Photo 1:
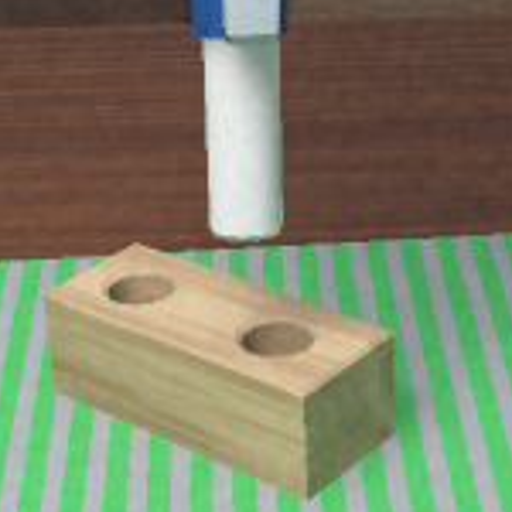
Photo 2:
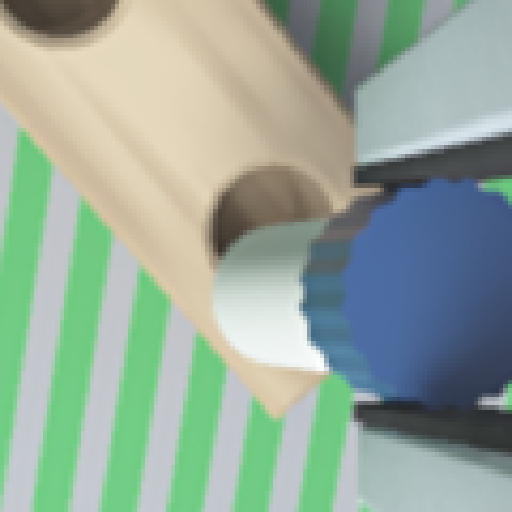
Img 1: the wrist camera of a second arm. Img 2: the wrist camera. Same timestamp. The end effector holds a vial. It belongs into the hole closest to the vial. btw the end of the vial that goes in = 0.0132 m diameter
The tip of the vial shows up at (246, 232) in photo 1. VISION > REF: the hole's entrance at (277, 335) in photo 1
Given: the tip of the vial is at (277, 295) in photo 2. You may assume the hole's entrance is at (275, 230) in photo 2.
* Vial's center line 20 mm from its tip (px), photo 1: (243, 122)
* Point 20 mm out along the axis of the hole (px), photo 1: (272, 242)
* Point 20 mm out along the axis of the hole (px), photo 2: (319, 262)
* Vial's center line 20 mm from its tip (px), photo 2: (339, 294)
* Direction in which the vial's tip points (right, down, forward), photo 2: [-0.28, 0.00, 0.96]
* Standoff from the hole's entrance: 24.0 mm
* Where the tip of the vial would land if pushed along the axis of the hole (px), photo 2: (229, 252)
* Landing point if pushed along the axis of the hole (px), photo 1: (253, 345)
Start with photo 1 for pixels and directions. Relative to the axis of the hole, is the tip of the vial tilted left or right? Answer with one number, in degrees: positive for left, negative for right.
+1
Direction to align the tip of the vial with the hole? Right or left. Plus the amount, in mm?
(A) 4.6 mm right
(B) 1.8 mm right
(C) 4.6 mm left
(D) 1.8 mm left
A
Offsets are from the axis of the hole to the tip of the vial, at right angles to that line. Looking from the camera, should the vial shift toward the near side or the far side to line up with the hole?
Far side
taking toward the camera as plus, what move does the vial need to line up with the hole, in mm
-3.2 mm
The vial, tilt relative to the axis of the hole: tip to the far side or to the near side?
Near side
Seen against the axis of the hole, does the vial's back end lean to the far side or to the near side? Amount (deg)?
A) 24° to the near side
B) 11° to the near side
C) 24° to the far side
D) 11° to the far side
D
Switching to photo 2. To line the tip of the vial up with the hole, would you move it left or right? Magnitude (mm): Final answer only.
5.1 mm right
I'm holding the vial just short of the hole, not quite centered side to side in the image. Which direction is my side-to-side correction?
Rightward.
